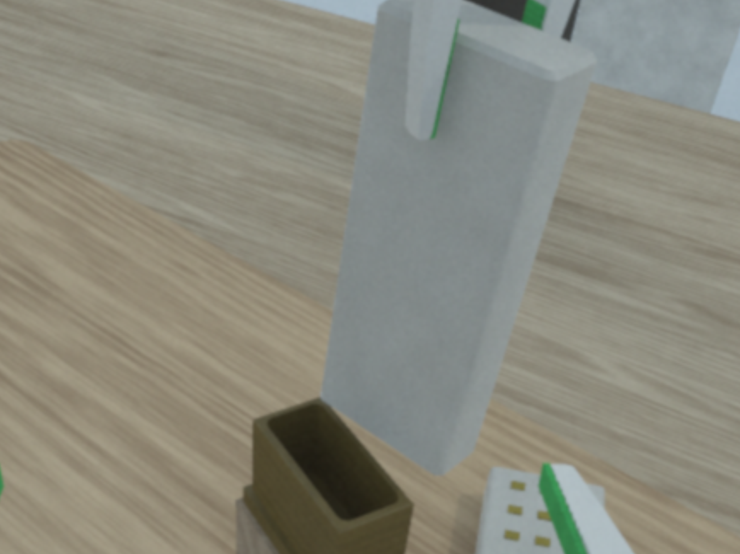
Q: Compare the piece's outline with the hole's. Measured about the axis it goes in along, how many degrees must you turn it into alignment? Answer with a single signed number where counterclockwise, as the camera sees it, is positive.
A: -18.3 degrees

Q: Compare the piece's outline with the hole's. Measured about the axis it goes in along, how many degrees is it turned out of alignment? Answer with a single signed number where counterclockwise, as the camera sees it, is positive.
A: +18.3 degrees

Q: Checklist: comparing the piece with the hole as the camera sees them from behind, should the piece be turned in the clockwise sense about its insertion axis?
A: Yes

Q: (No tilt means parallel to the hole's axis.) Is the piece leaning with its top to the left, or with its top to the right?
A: Top to the right

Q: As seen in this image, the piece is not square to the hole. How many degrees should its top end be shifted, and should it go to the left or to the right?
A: 3.2 degrees, to the left

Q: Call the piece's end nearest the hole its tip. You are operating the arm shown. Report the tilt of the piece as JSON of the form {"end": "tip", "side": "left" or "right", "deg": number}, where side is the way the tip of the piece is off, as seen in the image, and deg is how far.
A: {"end": "tip", "side": "left", "deg": 3.2}

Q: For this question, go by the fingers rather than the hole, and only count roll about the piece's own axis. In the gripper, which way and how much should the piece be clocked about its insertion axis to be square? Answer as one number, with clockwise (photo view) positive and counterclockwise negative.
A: 18.3°

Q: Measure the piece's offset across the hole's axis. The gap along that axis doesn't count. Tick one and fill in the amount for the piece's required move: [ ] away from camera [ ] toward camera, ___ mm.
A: Toward camera, 11.4 mm

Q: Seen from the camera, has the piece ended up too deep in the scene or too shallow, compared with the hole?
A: Too deep

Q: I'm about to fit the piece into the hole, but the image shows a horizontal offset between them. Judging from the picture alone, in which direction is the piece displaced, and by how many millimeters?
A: Right, 15.2 mm.

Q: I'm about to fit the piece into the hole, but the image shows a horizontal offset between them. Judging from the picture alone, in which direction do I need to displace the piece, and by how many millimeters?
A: Left, 15.2 mm.
